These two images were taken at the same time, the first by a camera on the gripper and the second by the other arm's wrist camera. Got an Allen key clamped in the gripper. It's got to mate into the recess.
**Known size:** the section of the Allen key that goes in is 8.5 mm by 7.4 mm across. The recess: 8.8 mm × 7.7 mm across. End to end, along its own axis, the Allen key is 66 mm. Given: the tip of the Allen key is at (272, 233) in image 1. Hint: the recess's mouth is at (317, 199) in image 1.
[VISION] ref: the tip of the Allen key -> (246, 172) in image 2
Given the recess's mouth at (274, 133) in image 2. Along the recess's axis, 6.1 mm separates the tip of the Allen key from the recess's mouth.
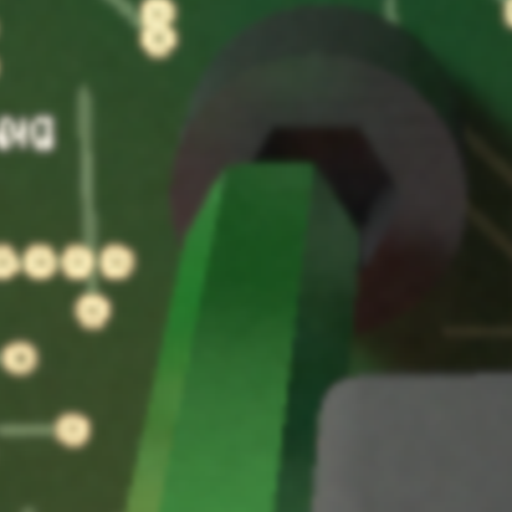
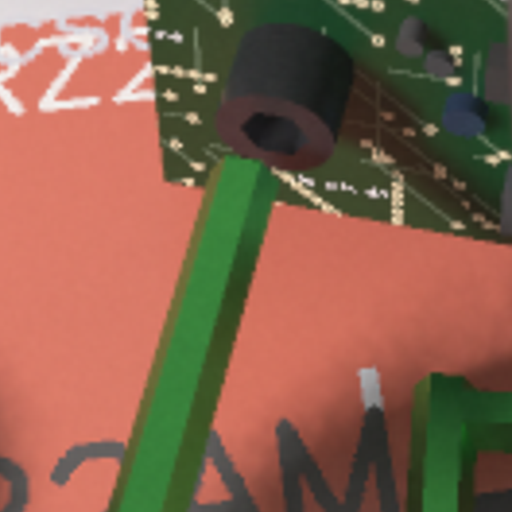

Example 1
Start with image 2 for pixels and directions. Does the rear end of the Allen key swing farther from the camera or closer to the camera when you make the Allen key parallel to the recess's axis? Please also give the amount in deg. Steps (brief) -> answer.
If it were straight, the Allen key would be seen about 57° from end-on
It's seen about 58° from end-on
Its rear end leans 58 - 57 = 1° farther from the camera, so its tip points closer to the camera
Answer: Closer, 1 deg
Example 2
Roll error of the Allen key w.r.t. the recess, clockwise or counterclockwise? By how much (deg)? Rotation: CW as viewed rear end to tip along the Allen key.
0 deg
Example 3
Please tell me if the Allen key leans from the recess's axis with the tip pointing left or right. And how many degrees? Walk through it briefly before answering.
Tip at (246, 172)
30 mm back along its center line: (179, 400)
If it were straight, that would be at (176, 397)
The difference has a component of 3.7 px right
At about 9.11 px/mm, that's 3.7 / 9.11 = 0.4 mm
Its rear end leans asin(0.4 / 30) = 1° that way, so its tip points left
Answer: Left, 1 deg
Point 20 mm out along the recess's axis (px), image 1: (298, 320)
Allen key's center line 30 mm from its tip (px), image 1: (241, 451)
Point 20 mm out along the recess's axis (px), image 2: (231, 275)
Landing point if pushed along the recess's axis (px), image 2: (259, 131)
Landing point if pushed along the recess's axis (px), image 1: (279, 199)
